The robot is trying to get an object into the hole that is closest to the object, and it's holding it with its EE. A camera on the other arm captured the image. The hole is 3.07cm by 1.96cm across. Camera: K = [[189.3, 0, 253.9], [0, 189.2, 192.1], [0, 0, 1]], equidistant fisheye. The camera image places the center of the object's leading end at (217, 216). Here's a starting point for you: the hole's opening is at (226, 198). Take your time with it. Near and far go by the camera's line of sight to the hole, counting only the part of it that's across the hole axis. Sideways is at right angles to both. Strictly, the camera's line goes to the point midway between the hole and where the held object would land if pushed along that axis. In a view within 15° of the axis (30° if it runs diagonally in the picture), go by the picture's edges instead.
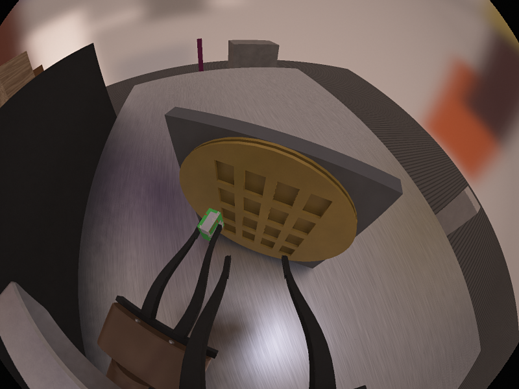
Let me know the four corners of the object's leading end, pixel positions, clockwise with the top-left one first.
(210, 208), (220, 212), (224, 224), (214, 220)
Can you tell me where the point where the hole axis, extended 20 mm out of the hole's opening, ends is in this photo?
(218, 212)
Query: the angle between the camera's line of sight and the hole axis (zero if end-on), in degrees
61.4
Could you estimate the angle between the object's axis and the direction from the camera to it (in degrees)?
65.9
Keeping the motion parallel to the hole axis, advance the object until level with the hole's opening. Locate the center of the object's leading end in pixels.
(228, 197)
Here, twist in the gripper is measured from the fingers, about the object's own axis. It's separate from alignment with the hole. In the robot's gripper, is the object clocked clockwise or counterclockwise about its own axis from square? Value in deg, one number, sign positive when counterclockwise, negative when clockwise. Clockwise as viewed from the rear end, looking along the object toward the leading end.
6.2
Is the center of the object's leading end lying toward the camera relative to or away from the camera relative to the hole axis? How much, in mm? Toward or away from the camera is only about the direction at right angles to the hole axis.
Can't tell exactly from this view: somewhere between 10.0 mm toward and 0.0 mm. A closer look or another angle would help.
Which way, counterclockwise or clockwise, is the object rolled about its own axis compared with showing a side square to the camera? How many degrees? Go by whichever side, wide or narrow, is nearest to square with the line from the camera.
26.1° counterclockwise
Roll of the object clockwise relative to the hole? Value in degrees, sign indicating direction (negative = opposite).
-6.4
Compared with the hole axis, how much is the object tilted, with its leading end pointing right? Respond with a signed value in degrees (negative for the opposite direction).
2.4
